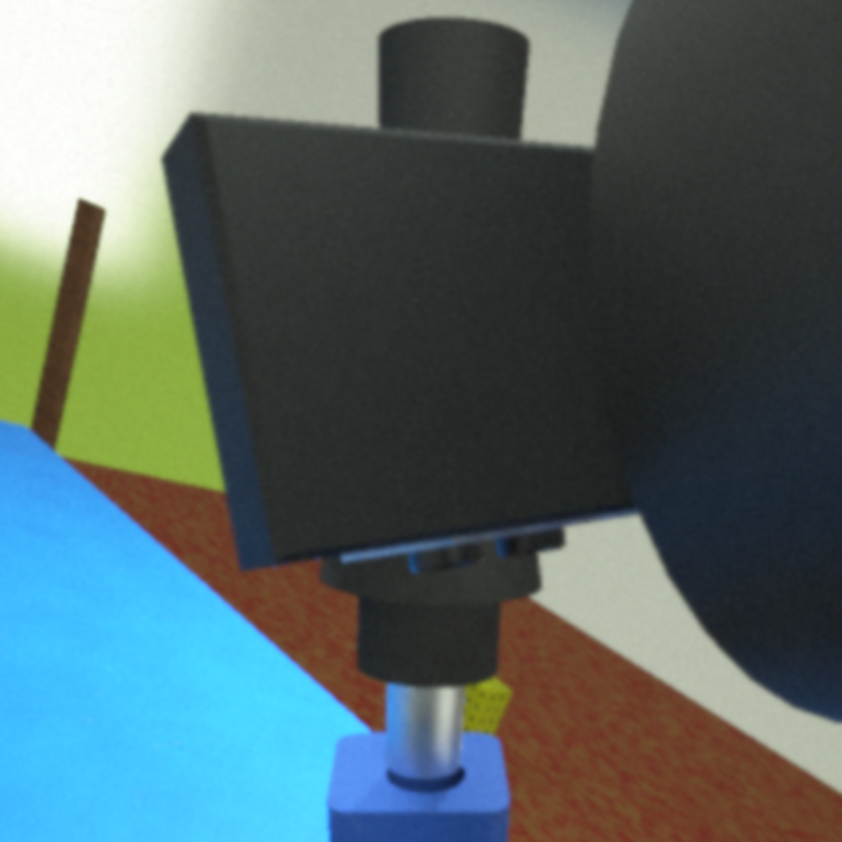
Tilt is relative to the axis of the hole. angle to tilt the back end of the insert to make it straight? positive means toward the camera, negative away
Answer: +5°

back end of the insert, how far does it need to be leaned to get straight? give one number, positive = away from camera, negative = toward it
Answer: -5°

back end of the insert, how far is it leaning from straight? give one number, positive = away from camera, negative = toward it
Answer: +5°

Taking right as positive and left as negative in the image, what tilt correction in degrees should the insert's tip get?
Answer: 2°

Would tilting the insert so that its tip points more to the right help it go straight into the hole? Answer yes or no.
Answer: yes

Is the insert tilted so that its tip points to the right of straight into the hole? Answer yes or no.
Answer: no
